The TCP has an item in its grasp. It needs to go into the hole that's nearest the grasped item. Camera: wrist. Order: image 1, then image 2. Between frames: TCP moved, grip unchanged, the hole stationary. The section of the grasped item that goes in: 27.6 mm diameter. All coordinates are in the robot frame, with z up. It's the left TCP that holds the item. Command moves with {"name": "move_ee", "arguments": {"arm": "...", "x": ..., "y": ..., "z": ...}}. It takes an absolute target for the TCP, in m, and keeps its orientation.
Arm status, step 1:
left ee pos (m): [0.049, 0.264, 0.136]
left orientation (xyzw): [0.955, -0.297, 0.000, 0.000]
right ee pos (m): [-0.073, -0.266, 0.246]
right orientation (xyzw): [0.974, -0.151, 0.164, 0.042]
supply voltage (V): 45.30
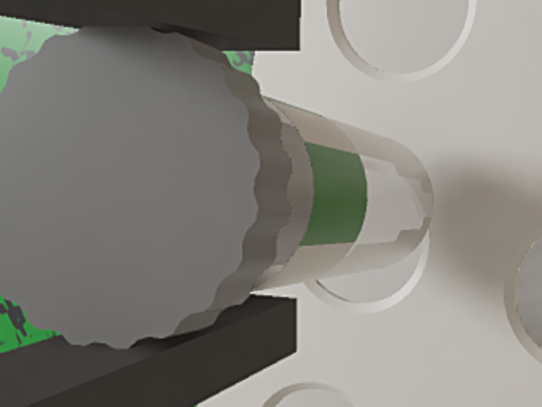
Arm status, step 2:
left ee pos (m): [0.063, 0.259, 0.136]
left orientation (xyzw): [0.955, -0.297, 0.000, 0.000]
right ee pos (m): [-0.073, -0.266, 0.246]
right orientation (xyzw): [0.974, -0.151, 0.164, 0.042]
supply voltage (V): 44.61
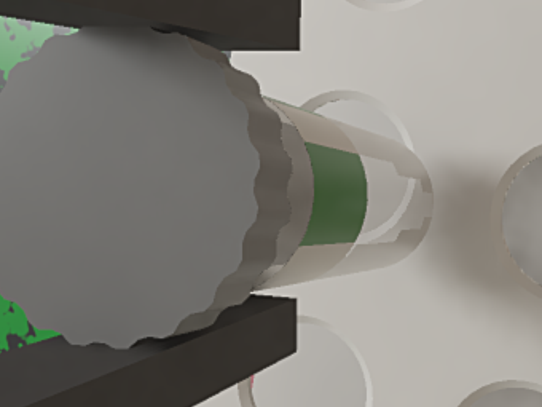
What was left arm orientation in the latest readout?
[0.955, -0.297, 0.000, 0.000]

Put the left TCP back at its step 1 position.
{"name": "move_ee", "arguments": {"arm": "left", "x": 0.049, "y": 0.264, "z": 0.136}}
